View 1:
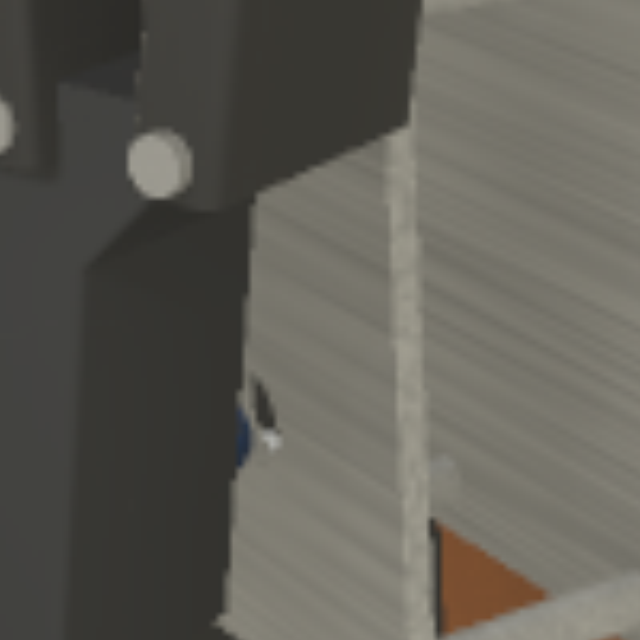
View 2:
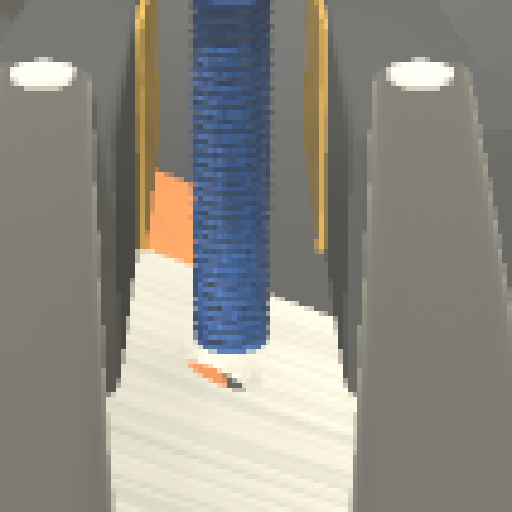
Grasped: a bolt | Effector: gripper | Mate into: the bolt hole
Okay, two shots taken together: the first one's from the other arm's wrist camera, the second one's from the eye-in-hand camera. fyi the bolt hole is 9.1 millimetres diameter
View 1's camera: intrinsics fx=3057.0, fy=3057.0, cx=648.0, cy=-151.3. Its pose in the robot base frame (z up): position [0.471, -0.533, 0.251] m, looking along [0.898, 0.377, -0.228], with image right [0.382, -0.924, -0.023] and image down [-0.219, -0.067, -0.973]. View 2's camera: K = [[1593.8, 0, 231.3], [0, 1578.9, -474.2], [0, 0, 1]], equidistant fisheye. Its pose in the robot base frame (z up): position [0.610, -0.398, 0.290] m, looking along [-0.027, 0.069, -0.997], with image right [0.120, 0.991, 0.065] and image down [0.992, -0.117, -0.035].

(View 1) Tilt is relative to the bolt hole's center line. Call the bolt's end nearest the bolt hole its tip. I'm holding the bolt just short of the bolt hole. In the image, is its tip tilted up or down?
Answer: Up
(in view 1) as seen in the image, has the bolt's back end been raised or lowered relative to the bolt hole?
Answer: it's been lowered.
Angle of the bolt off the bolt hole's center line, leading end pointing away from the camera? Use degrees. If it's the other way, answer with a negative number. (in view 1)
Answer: +23.1
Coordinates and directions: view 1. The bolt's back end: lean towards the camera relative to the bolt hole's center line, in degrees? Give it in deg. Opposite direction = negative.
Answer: +23.1
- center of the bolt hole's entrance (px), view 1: [252, 417]
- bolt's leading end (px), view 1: [219, 429]
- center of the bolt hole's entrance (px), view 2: [221, 366]
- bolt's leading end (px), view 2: [231, 337]
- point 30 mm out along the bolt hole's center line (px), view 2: [345, 124]
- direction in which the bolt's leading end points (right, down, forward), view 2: [0.00, 1.00, 0.00]
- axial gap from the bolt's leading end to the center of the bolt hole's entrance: 4 mm
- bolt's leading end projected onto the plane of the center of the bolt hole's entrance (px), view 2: [217, 364]
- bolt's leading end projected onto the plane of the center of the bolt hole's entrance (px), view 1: [254, 419]
